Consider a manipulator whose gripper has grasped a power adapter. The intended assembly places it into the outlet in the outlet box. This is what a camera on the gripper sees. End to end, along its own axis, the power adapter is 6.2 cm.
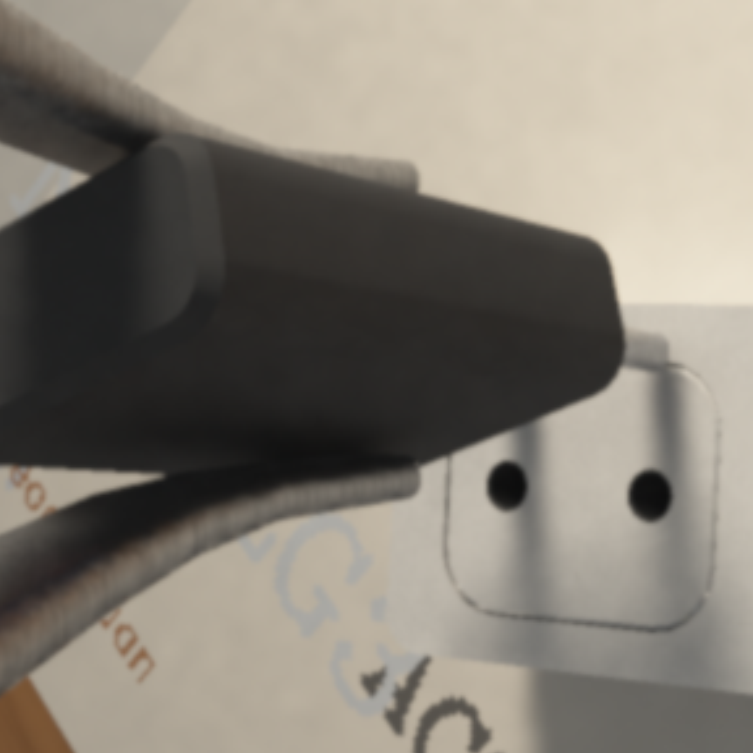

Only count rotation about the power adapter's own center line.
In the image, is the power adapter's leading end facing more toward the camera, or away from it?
away
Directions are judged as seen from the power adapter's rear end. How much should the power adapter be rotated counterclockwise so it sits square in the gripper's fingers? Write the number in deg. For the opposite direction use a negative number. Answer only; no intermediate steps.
-20
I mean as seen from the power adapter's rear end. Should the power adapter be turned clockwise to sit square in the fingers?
yes
